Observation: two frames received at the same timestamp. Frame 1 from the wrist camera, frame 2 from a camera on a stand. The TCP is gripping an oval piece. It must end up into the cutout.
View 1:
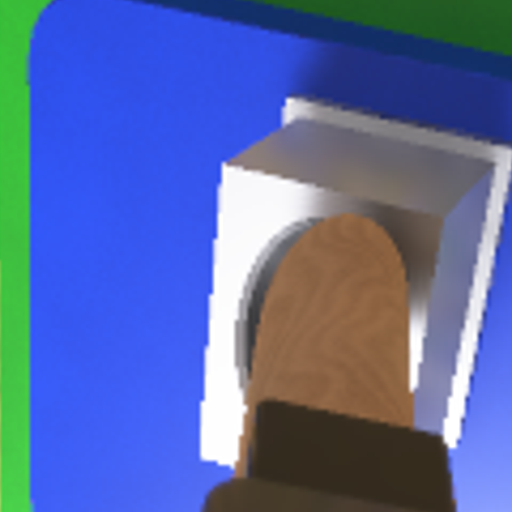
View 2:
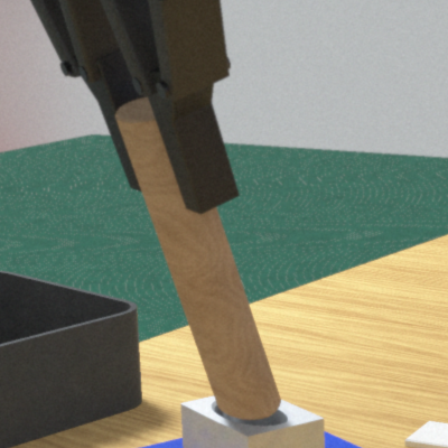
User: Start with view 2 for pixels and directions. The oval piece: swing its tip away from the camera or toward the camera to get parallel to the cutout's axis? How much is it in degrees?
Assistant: toward, 9°
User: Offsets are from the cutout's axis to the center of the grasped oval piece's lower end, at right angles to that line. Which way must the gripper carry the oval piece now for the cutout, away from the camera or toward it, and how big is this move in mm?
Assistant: Away from the camera, 5.9 mm.
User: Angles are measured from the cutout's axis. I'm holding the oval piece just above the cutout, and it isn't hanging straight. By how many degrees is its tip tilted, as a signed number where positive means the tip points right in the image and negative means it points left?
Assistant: 15°
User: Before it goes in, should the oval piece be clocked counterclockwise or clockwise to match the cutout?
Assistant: counterclockwise
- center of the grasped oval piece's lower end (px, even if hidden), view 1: (331, 329)
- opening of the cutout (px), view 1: (311, 347)
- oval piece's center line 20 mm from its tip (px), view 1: (327, 407)
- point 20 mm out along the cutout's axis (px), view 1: (250, 410)
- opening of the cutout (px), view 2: (250, 410)
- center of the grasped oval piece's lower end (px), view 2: (248, 402)
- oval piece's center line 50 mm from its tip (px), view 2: (197, 254)
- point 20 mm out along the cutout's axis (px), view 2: (247, 347)
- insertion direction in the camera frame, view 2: [0.06, 0.98, 0.19]
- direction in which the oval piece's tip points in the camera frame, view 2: [0.33, 0.89, 0.31]
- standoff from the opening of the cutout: 4.6 mm
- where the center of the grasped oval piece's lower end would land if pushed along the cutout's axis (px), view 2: (249, 417)
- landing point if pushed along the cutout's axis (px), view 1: (344, 316)
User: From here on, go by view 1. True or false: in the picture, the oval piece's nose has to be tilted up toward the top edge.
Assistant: False
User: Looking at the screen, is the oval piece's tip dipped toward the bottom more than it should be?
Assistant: No
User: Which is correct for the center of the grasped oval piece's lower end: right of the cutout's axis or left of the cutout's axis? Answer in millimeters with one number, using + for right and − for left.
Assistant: 4.1
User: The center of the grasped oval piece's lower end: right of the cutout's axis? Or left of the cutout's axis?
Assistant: right
